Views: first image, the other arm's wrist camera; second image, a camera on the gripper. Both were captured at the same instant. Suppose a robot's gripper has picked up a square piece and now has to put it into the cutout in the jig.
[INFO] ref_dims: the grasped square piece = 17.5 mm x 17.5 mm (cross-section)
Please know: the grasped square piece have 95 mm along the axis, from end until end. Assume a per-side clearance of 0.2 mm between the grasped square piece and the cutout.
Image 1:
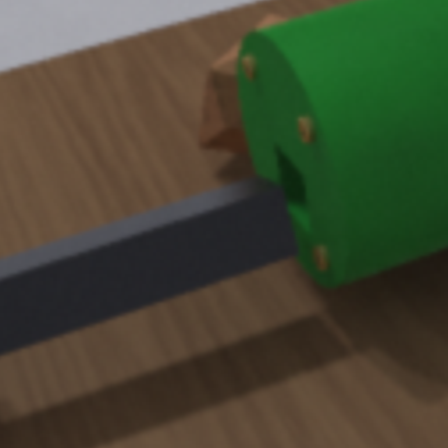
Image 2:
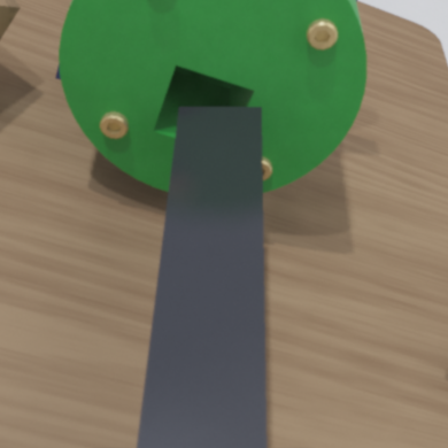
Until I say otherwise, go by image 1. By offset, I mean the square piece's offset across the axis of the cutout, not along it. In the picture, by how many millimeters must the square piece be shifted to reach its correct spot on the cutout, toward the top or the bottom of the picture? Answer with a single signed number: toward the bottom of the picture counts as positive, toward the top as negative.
-4.7 mm
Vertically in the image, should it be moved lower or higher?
Higher
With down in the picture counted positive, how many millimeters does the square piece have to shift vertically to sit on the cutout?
-4.7 mm
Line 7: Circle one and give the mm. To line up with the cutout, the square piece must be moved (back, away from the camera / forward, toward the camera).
Back, away from the camera, 3.1 mm
